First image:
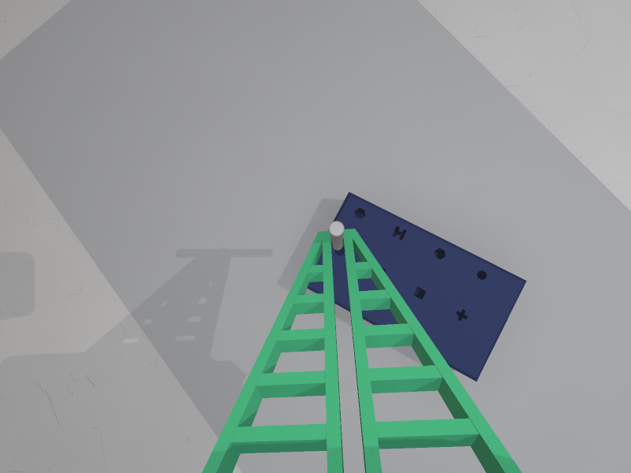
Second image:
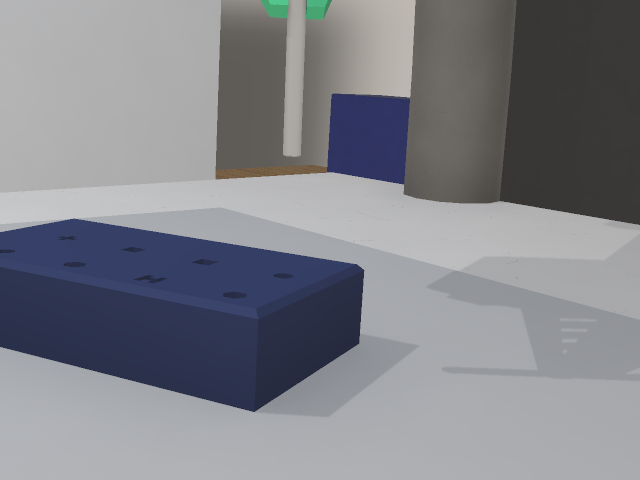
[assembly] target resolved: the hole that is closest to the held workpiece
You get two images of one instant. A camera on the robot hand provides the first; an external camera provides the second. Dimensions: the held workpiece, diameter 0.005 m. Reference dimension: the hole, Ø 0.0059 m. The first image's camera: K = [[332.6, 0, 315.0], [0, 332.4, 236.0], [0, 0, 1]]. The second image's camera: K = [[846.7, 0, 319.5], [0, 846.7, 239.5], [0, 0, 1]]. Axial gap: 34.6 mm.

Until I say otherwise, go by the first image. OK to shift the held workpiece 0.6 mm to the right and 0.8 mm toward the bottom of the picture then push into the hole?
Yes. It's already straight, so go ahead.
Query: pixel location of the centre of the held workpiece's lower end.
(337, 245)
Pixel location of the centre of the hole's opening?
(339, 251)
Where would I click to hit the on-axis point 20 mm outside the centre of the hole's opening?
(339, 248)
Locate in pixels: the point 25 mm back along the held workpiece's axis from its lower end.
(337, 240)
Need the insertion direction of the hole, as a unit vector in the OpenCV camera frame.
[0.09, 0.10, 0.99]
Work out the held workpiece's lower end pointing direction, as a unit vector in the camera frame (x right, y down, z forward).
[0.07, 0.11, 0.99]
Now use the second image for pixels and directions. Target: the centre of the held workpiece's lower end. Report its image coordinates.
(291, 155)
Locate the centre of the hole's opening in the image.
(283, 275)
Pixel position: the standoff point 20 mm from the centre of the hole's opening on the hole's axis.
(287, 207)
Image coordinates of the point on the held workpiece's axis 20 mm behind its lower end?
(294, 82)
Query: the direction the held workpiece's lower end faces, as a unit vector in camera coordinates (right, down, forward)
[-0.04, 0.98, 0.20]
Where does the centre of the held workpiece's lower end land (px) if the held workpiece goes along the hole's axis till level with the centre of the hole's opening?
(285, 276)
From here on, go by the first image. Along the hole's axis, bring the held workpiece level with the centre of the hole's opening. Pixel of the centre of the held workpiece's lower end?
(338, 249)
